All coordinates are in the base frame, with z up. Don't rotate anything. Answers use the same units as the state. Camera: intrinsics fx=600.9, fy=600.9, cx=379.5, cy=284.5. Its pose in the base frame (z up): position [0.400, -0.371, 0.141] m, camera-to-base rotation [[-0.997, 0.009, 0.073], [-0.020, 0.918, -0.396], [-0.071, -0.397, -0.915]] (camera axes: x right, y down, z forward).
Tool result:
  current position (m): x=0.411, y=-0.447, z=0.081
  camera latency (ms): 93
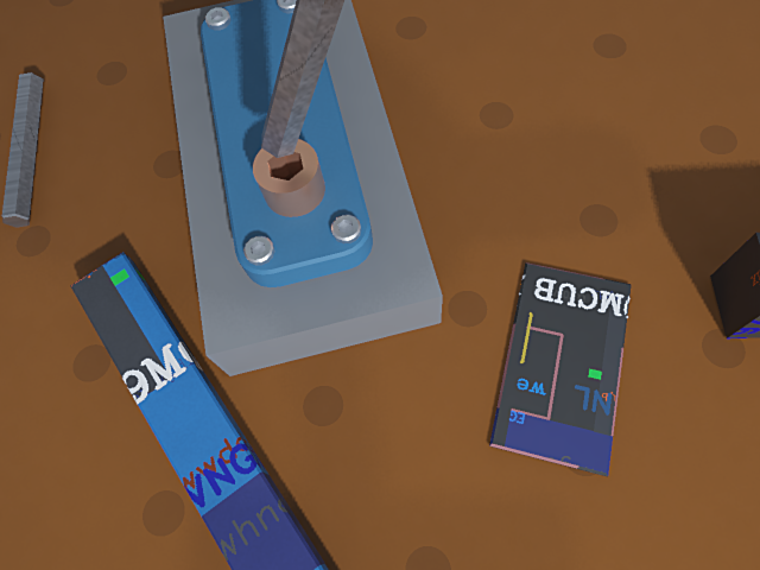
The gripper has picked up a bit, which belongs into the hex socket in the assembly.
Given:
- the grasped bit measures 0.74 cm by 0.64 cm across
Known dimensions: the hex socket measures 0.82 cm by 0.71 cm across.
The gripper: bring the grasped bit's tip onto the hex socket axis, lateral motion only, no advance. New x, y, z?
x=0.411, y=-0.447, z=0.081
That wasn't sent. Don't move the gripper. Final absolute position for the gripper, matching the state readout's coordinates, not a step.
x=0.411, y=-0.447, z=0.081
